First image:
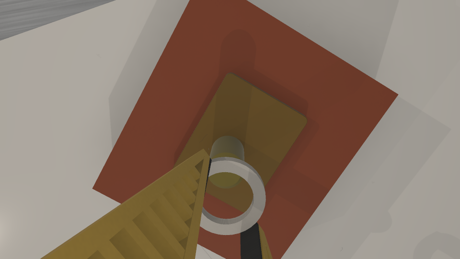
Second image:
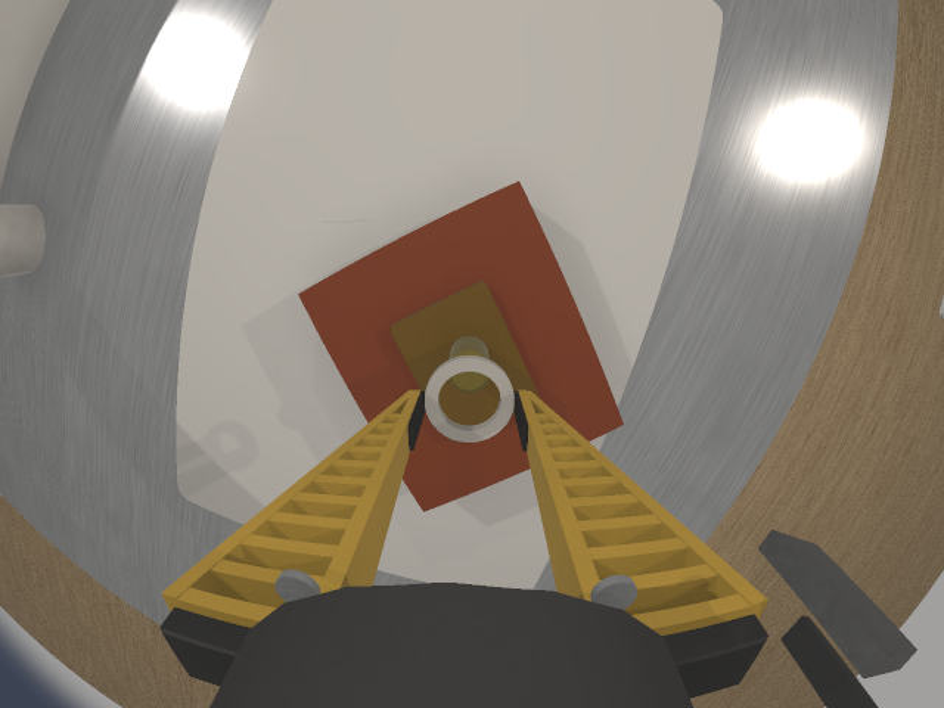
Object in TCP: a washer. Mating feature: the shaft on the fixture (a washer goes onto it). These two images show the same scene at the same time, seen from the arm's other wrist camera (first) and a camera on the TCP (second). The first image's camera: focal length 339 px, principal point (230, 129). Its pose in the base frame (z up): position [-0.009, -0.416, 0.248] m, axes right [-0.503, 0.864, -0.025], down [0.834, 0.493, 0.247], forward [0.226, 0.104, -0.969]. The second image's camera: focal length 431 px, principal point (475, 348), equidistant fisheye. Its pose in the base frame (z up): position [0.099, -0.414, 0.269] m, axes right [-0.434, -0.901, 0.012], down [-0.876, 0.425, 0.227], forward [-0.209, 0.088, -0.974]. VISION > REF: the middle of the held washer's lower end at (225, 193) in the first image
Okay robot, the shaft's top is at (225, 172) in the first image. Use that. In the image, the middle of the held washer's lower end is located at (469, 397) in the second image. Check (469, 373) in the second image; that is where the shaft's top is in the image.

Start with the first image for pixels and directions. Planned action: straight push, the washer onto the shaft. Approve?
Yes. It's lined up and straight, so slide it straight on.
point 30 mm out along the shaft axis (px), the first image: (223, 197)
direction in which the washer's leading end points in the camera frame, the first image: [0.03, -0.23, 0.97]
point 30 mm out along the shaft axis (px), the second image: (468, 395)
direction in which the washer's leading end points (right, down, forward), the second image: [-0.03, -0.23, 0.97]
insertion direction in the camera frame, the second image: [-0.01, -0.23, 0.97]
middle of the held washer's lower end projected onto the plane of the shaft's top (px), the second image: (469, 376)
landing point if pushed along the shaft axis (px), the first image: (227, 170)
